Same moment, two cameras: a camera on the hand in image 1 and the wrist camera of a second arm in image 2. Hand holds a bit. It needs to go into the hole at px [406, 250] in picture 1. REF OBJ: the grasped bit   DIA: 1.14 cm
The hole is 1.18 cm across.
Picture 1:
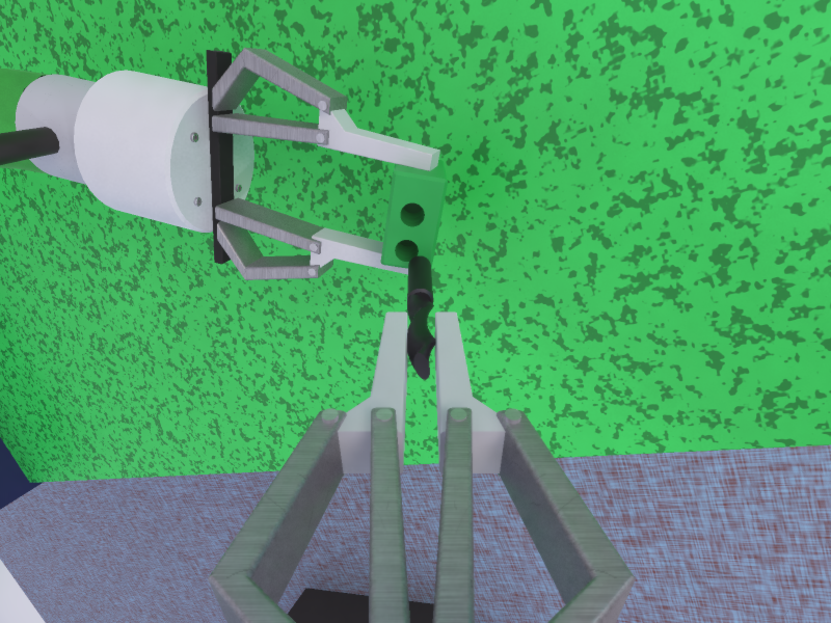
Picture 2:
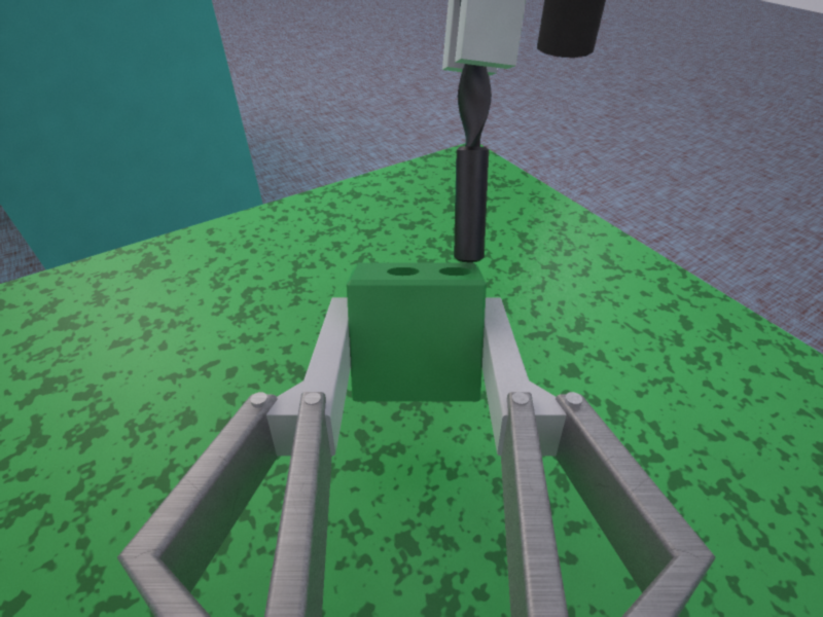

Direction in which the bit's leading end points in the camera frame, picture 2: [0.00, 0.94, 0.33]
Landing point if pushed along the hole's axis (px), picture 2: [468, 266]
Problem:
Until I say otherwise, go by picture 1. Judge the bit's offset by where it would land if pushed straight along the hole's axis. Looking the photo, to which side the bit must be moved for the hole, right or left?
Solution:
Left
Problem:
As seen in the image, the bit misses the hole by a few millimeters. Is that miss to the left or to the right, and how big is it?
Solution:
To the right, 6.8 mm
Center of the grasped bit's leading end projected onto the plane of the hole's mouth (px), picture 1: [419, 263]
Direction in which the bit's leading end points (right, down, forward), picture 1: [-0.01, -0.47, 0.88]
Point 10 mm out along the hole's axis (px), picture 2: [455, 244]
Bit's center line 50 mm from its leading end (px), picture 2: [473, 116]
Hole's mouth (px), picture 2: [455, 271]
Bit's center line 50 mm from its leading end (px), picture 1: [420, 312]
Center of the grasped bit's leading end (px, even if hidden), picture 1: [419, 265]
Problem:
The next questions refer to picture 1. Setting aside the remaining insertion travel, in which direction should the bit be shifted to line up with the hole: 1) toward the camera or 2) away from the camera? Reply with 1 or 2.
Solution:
1
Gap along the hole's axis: 2.5 mm
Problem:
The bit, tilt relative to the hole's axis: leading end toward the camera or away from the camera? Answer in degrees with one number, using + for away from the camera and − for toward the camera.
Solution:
0
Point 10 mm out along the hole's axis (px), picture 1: [406, 258]
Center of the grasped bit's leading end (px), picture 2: [468, 259]
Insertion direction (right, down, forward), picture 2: [0.00, 0.94, 0.34]
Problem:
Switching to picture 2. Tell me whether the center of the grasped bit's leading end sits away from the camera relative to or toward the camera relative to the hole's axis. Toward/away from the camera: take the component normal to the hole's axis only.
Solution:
Away
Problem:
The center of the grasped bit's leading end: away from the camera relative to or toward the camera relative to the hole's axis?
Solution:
Away
